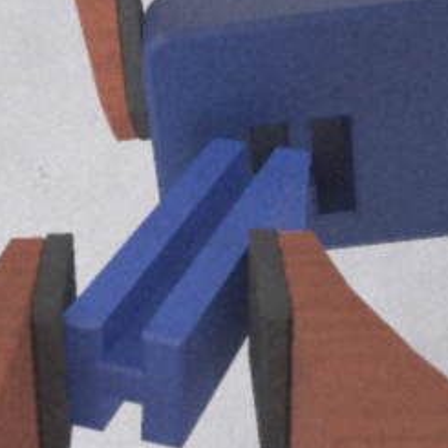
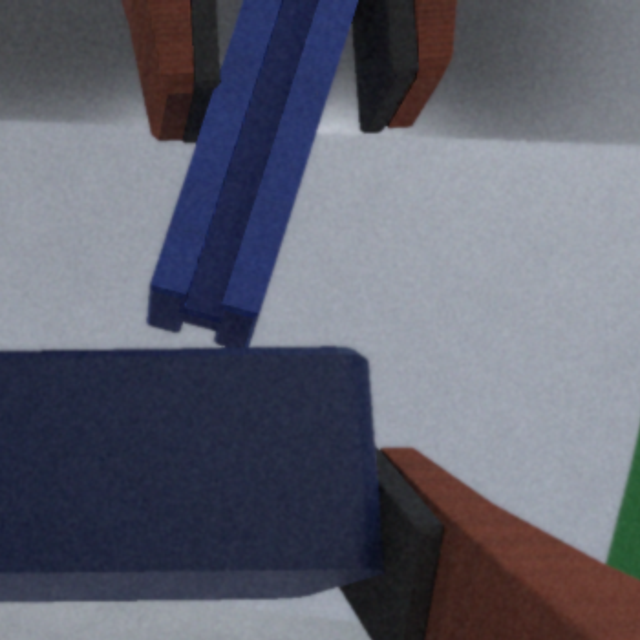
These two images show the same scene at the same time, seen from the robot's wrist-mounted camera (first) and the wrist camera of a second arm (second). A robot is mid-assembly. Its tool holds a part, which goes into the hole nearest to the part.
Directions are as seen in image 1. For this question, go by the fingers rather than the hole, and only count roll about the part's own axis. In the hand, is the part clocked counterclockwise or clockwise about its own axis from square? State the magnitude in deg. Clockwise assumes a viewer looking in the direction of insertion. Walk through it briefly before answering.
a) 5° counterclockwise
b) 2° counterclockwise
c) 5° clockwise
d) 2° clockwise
Across its tip, its midline runs from (217,181) to (304,195)
Square in the fingers, that would run from (217,183) to (304,193)
So it's rolled about 2° clockwise
Final answer: d

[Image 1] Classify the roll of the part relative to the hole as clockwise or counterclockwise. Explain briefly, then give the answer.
Across its tip, its midline runs from (217,181) to (304,195)
Matched to the hole, that would run from (217,187) to (304,189)
So it's rolled about 9° clockwise
Final answer: Clockwise

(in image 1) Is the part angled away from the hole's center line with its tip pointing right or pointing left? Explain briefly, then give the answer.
Tip at (260,188)
30 mm back along its center line: (157,333)
If it were straight, that would be at (287,328)
The difference has a component of 128.1 px left
At about 12.67 px/mm, that's 128.1 / 12.67 = 10.1 mm
Its rear end leans asin(10.1 / 30) = 20° that way, so its tip points right
Final answer: Right

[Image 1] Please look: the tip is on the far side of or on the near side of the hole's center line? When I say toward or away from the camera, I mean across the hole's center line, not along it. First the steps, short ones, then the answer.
Image 1: tip at (260,188), hole at (303,171)
Image 2: tip at (199,322), hole at (145,395)
Let g be the gap along the axis, d the offset away from image 1's camera, and s the offset to the right in image 1
s ≈ -4.6 mm
In image 1 it looks 0.4 mm out along the axis: 0.37 g + 0.93 d + 0.04 s = 0.4
In image 2 it looks 6.2 mm out along the axis: 0.97 g - 0.22 d + 0.07 s = 6.2
Solving: g = 6.3 mm, d = -1.9 mm
Final answer: Near side
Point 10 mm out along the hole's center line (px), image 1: (314,208)
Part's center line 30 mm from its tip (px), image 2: (293,29)
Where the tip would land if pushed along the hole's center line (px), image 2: (202,391)
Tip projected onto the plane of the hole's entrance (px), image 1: (256,166)
